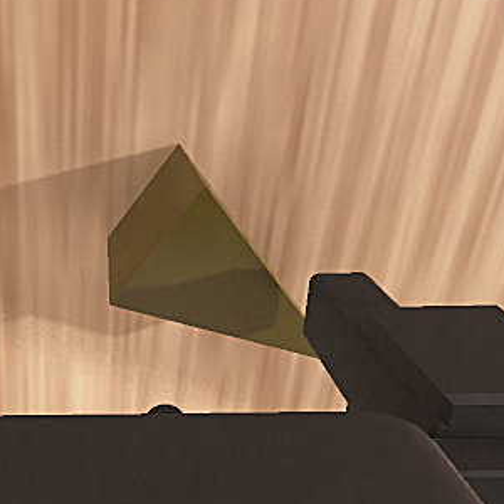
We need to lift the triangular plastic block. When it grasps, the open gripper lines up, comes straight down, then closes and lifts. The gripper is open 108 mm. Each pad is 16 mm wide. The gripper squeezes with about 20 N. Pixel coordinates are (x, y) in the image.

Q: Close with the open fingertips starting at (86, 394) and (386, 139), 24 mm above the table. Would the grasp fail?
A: No.
